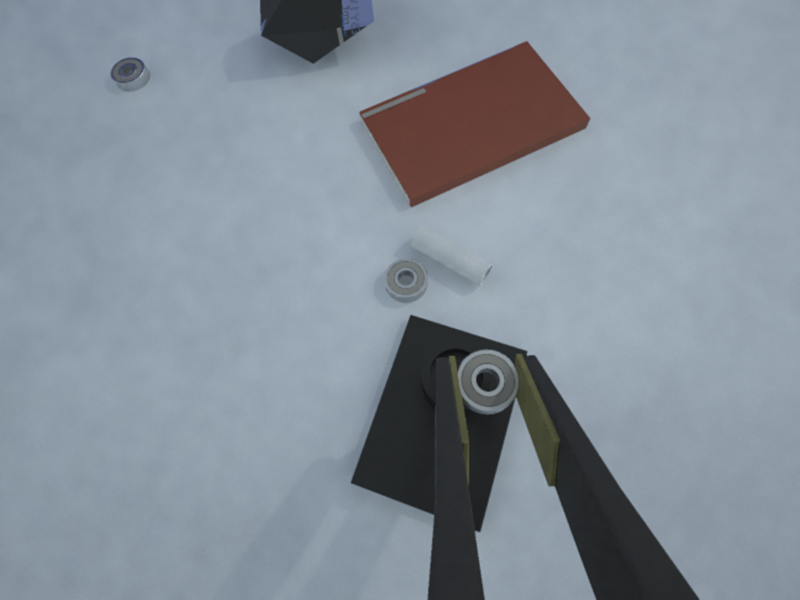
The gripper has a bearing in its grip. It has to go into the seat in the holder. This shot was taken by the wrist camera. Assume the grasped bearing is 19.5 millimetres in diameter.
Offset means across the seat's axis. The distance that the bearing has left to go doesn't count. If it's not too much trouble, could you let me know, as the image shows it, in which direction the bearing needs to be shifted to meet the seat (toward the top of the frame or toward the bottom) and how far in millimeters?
Toward the top of the frame, 7.4 mm
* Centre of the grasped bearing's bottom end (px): (485, 383)
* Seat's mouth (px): (456, 374)
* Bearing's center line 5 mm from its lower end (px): (487, 380)
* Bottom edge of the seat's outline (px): (457, 401)
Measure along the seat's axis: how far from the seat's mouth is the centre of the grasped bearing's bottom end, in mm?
Unclear from nearly end-on: probably 19 to 38 mm. A look from the side would settle it.
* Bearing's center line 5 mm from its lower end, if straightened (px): (487, 380)
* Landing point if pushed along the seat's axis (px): (478, 394)
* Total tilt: 0.0°
